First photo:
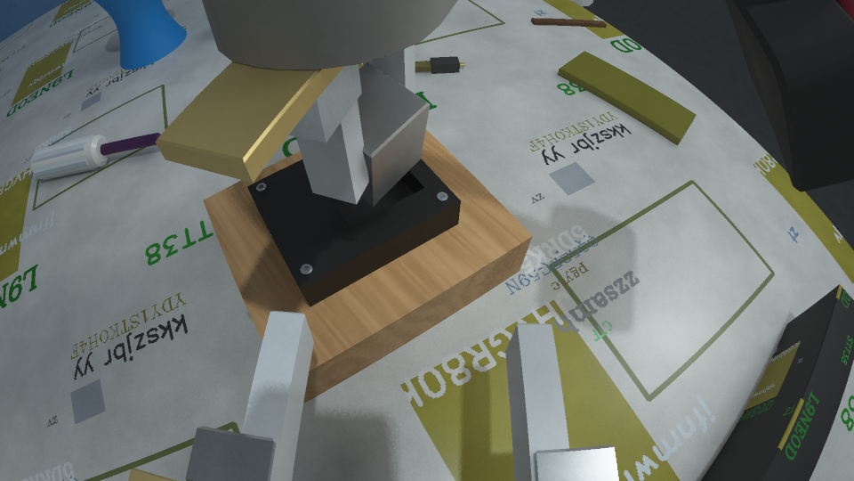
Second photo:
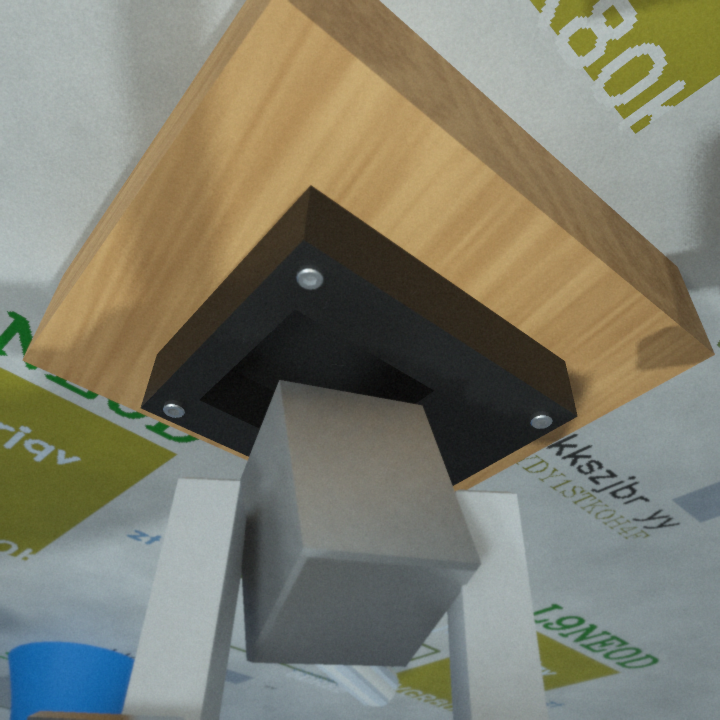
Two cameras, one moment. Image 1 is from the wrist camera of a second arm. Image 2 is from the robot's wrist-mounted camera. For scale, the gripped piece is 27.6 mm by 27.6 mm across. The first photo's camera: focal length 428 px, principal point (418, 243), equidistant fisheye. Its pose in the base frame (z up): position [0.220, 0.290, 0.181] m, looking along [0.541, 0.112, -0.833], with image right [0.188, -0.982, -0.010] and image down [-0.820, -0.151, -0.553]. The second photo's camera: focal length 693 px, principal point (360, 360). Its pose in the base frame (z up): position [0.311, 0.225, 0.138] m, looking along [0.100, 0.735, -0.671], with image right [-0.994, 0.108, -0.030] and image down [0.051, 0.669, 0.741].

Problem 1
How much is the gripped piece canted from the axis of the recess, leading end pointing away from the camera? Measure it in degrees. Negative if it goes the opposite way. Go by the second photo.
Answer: +11
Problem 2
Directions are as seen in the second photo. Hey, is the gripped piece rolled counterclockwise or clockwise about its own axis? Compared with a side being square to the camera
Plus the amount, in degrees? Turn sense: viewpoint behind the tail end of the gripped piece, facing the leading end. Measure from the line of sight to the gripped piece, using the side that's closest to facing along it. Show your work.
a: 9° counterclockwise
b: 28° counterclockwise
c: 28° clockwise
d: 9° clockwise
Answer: Across its leading end, its midline runs from (260, 434) to (389, 453)
Square to the camera, that would run from (259, 459) to (394, 430)
So it's rolled about 28° clockwise
So: c
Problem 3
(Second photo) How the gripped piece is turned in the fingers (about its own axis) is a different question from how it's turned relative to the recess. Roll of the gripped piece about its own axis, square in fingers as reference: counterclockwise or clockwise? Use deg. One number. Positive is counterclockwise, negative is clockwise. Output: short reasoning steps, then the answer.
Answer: Across its leading end, its midline runs from (260, 434) to (389, 453)
Square in the fingers, that would run from (257, 451) to (394, 438)
So it's rolled about 19° clockwise
So: -19
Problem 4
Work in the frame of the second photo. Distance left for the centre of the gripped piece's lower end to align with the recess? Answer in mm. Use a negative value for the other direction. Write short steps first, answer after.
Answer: Leading end at (327, 444), recess at (314, 395)
Gap along the axis ≈ 15.8 mm
Pushed straight in, it lands at (331, 381)
Its miss has a component of 15.8 px right
Scale that way ≈ 4.83 px/mm
Offset = 15.8 / 4.83 = 3.3 mm
So: +3.3
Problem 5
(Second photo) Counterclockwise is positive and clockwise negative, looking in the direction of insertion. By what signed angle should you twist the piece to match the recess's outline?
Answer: -17°
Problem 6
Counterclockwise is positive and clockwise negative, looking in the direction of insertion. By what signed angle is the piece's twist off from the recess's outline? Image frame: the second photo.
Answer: +17°
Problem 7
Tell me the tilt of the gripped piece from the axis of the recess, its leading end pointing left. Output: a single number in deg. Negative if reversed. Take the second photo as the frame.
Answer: +11
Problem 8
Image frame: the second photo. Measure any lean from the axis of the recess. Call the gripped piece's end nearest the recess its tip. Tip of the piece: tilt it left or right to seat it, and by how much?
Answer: Right by 11°
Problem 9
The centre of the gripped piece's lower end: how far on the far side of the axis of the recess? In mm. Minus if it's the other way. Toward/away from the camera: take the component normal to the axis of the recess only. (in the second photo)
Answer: -5.0
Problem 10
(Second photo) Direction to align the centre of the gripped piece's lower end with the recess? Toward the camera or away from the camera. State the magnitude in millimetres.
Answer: Away, 5.0 mm
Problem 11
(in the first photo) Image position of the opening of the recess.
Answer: (367, 179)
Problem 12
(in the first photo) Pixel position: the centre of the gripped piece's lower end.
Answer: (370, 162)
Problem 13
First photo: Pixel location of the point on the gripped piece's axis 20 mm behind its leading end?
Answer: (369, 133)
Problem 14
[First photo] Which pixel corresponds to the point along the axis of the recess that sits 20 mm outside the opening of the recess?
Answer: (362, 145)
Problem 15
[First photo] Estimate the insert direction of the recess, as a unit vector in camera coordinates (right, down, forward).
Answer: [0.01, 0.55, 0.83]
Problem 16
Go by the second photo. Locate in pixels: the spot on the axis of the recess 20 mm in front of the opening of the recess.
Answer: (307, 476)
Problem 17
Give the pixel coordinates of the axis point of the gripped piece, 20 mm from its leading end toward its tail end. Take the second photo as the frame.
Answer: (344, 529)
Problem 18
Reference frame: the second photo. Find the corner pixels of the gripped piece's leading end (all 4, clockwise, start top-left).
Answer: (282, 381), (415, 405), (365, 497), (241, 483)
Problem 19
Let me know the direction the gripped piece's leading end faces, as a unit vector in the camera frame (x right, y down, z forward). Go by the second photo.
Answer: [-0.18, -0.61, 0.77]
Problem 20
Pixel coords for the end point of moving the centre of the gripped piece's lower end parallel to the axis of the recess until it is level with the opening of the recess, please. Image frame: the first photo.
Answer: (374, 188)
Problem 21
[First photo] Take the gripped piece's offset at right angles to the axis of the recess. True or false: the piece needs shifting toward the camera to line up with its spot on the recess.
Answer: False
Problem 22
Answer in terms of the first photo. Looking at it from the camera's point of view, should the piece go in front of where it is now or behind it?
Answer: behind
